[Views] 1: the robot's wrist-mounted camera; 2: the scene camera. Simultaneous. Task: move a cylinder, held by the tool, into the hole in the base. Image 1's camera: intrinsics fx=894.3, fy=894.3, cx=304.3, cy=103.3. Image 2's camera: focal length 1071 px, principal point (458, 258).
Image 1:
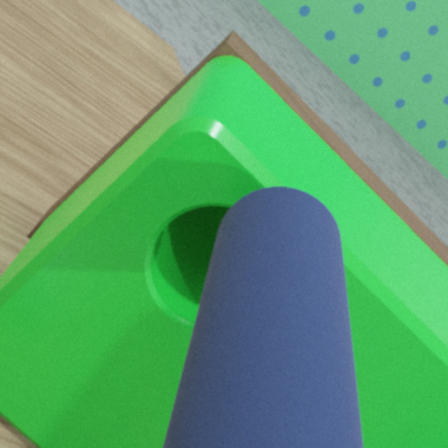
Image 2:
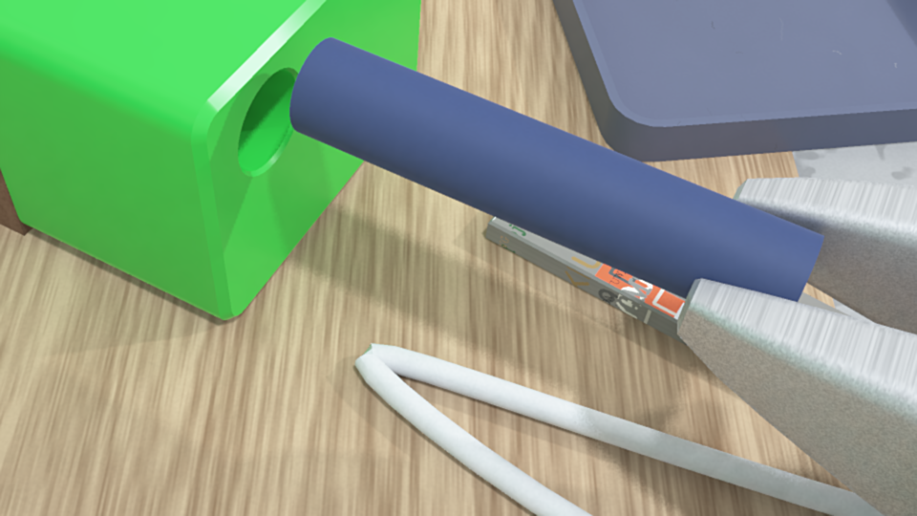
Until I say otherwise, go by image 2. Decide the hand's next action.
Move the cylinder 9.6 mm toward the bottom of the picture and 8.8 mm away from the viewer. Then push it straight in.

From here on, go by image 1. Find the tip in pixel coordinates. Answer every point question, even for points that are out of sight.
(279, 245)

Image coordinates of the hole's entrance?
(215, 269)

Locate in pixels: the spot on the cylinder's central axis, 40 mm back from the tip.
(268, 397)

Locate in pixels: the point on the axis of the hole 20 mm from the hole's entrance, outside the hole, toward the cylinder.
(200, 330)

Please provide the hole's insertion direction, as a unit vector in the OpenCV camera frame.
[0.00, -0.23, 0.97]

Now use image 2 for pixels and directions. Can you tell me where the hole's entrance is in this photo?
(271, 122)

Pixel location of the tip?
(316, 85)

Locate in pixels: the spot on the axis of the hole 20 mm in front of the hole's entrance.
(362, 162)

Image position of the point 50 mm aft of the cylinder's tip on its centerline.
(570, 191)

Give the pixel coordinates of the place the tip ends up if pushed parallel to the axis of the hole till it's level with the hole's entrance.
(271, 66)

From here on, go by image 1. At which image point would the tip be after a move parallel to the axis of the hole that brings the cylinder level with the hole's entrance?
(280, 222)
